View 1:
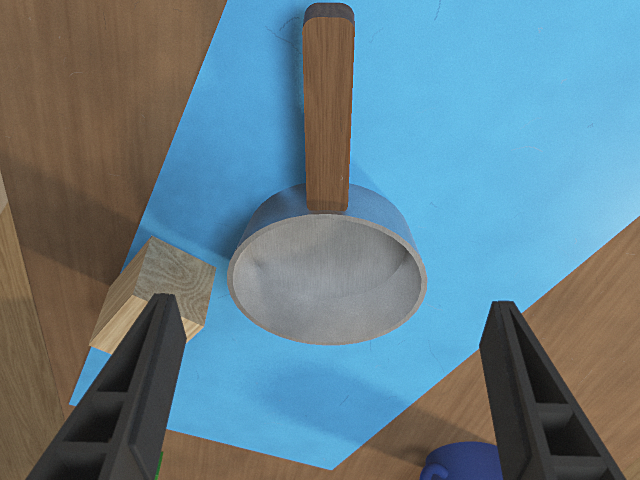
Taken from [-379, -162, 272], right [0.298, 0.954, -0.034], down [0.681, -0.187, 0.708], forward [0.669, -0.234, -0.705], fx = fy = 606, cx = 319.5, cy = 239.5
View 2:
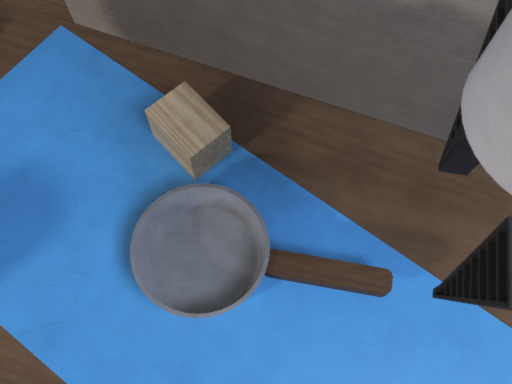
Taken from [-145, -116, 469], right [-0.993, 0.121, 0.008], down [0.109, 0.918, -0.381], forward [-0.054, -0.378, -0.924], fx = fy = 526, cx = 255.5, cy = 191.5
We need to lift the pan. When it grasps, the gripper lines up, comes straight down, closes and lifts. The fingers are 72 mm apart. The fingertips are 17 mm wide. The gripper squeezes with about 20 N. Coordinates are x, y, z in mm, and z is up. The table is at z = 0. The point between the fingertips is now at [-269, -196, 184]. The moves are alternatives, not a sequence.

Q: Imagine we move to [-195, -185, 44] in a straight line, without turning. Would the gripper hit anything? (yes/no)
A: no

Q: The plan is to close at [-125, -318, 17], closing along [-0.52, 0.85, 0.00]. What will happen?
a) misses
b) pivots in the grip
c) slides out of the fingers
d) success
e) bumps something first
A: e

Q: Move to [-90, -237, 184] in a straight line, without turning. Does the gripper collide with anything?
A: No.

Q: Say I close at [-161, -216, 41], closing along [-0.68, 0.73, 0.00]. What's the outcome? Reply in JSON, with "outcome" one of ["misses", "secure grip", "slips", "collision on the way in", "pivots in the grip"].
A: {"outcome": "misses"}

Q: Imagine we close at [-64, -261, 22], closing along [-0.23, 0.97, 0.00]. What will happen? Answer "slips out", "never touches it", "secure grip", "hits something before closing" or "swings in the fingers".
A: hits something before closing

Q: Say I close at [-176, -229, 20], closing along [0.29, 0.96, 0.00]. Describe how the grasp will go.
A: It's held firmly, and lifts cleanly.
